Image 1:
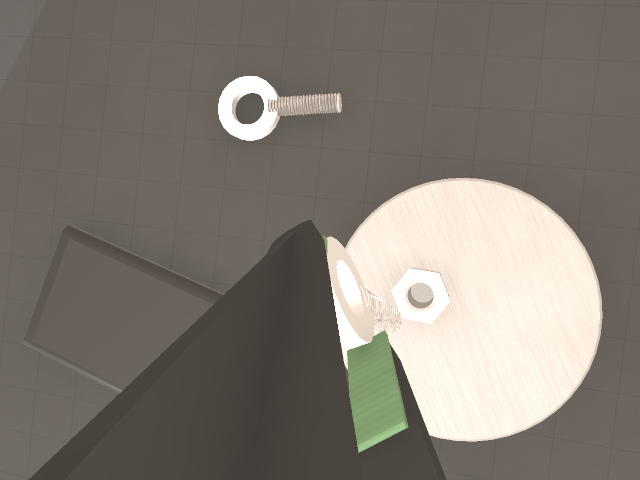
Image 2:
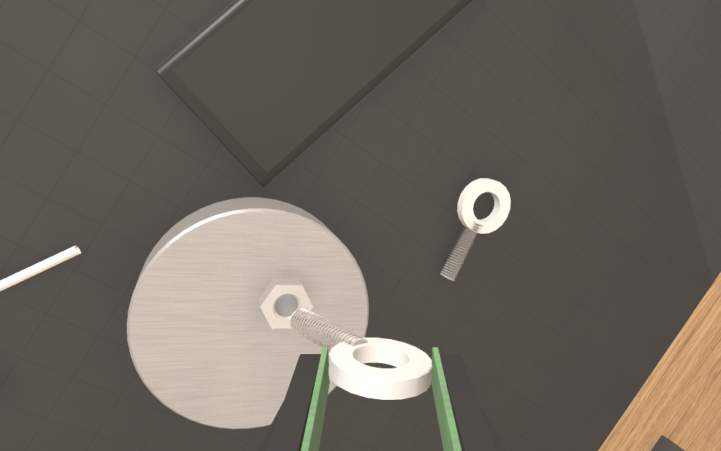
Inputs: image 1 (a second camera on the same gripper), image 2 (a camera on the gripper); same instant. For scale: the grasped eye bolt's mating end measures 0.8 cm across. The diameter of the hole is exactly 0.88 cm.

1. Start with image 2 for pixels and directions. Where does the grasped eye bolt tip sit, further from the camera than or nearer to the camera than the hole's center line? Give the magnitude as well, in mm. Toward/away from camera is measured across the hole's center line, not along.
nearer, 8.6 mm
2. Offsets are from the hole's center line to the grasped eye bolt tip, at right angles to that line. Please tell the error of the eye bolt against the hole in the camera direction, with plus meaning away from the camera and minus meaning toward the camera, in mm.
-8.6 mm
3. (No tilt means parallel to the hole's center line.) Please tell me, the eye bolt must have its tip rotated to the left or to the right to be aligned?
To the right.
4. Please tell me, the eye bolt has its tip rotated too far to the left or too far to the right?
Too far to the left.
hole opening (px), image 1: (420, 295)
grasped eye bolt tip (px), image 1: (389, 321)
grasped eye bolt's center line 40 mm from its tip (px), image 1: (337, 290)
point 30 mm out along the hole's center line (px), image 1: (416, 305)
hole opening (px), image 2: (287, 307)
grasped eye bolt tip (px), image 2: (300, 319)
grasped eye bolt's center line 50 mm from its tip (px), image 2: (414, 385)
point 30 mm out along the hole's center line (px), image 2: (302, 344)
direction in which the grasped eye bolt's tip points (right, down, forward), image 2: [-0.62, -0.15, 0.77]
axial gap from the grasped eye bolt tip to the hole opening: 30.7 mm
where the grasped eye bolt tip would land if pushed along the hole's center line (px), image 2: (284, 284)
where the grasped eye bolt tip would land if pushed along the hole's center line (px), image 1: (397, 309)
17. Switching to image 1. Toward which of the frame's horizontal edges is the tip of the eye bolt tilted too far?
Toward the bottom edge
